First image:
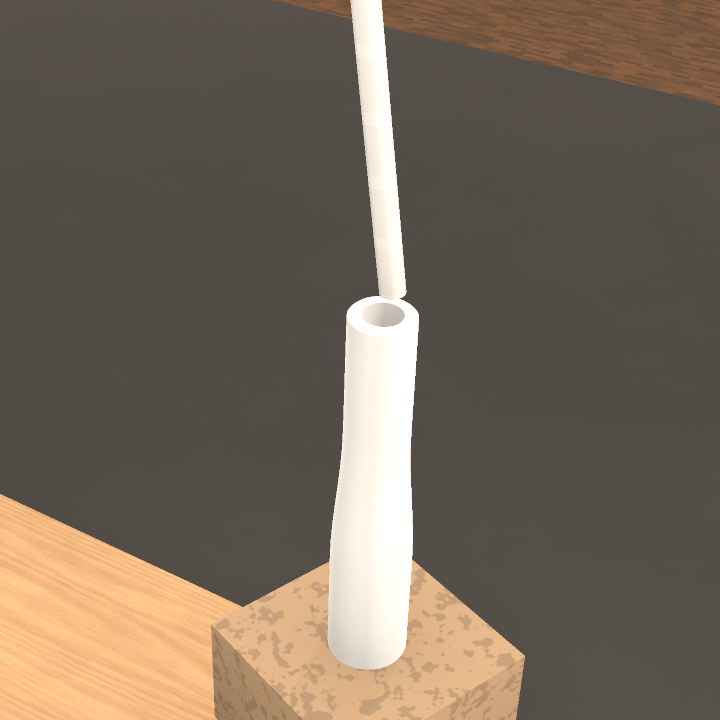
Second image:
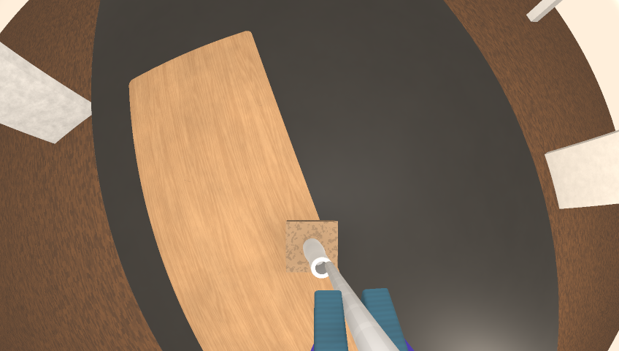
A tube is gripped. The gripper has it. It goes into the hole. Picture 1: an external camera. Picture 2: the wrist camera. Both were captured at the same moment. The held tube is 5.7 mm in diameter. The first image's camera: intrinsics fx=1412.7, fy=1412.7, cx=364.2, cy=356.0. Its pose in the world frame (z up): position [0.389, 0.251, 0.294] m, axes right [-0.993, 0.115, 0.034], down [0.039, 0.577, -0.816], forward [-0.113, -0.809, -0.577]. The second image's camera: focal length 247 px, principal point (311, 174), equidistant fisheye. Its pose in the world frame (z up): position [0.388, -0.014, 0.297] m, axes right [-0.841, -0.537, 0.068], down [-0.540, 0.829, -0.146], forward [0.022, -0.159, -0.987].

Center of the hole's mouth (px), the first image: (382, 314)
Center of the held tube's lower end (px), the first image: (392, 292)
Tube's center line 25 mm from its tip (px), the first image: (382, 185)
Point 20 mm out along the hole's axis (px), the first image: (387, 231)
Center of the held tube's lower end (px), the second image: (329, 265)
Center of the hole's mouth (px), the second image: (321, 267)
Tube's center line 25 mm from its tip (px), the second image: (331, 270)
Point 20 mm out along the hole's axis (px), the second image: (325, 275)
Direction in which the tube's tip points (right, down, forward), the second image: [0.01, 0.25, 0.97]
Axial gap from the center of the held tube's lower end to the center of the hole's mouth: 0.0025 m
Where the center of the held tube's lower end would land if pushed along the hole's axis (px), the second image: (328, 264)
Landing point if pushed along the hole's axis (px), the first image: (392, 302)
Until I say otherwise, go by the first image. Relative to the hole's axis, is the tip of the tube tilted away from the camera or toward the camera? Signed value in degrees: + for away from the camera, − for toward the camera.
-2
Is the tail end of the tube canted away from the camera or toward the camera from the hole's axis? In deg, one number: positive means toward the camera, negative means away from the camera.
-2
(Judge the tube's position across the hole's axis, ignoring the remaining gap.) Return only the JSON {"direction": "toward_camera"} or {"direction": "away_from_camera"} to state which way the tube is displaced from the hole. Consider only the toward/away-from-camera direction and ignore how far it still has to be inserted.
{"direction": "away_from_camera"}
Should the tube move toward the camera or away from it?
toward
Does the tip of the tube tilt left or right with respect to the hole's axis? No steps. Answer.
Right
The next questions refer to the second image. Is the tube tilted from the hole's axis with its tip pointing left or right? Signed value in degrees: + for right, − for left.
4
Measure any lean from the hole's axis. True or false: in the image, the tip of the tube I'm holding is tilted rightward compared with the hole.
True
